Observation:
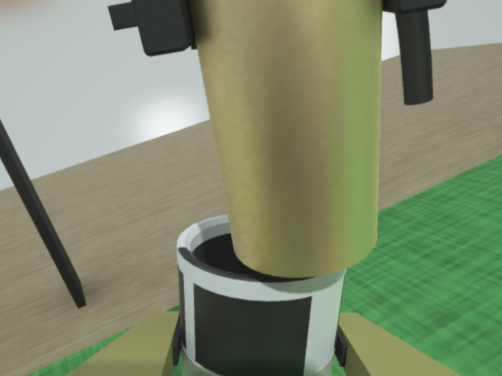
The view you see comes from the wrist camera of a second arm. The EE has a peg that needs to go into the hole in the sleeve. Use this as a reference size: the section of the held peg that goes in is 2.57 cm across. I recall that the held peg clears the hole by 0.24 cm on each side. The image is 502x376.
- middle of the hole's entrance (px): [262, 239]
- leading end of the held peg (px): [302, 236]
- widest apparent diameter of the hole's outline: 145 px
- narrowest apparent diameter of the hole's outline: 57 px
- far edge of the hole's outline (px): [266, 215]
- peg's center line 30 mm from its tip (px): [288, 59]
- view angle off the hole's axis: 67.0°
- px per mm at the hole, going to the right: 4.7
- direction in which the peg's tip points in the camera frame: [0.15, 0.84, 0.51]
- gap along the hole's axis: 5 mm
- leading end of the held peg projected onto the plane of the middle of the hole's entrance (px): [300, 263]
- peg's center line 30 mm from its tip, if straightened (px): [319, 55]
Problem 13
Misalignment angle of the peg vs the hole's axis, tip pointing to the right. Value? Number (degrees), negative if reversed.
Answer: 9.0
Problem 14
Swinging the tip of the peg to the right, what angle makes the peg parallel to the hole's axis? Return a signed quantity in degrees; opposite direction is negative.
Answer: -9.0
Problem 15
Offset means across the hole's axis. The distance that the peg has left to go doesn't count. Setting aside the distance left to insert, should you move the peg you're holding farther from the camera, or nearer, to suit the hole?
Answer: Farther
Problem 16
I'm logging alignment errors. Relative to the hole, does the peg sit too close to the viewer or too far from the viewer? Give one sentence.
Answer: It sits too close to the viewer.
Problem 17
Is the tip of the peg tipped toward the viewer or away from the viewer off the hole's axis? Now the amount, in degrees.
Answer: away, 7.9°
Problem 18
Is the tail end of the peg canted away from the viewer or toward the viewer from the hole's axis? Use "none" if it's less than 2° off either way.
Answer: toward
